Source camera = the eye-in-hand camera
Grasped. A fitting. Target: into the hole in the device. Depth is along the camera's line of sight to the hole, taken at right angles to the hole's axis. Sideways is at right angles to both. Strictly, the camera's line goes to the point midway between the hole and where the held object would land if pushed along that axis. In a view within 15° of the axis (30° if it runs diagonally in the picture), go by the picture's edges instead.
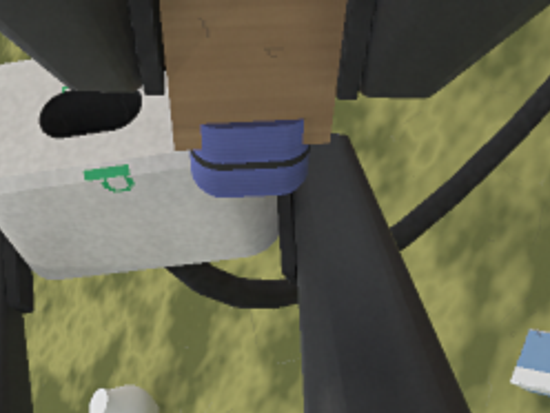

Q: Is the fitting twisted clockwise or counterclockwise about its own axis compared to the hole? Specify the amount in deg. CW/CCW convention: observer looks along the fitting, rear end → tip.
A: 4.8° counterclockwise
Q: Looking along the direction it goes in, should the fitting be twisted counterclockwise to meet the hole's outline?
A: No.
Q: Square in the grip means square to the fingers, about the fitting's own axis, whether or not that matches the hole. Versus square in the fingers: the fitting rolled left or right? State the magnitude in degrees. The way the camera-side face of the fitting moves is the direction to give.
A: 4.8° right
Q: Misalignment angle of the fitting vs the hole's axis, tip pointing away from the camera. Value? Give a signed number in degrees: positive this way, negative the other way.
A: +6.3
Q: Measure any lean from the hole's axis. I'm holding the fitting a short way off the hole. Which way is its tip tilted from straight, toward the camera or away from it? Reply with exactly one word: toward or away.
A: away
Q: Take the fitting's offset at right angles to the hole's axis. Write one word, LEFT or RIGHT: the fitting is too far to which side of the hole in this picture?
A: RIGHT
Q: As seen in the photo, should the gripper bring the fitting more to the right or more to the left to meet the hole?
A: It should bring it more to the left.
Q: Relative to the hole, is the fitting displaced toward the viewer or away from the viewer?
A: Toward the viewer
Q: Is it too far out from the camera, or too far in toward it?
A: Too far in toward the camera, 16.3 mm.
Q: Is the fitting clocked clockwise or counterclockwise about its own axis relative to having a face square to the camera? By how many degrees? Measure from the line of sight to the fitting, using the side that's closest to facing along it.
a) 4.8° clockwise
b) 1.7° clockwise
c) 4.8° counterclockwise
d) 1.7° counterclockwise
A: c
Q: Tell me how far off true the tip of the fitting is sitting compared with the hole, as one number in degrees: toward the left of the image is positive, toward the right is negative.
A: 12.2°
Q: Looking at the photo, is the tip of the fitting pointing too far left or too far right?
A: It's pointing too far left.
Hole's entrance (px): (90,110)
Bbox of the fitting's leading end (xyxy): [194, 146, 304, 197]
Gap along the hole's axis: 1.8 mm
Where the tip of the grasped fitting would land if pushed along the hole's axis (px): (254,184)
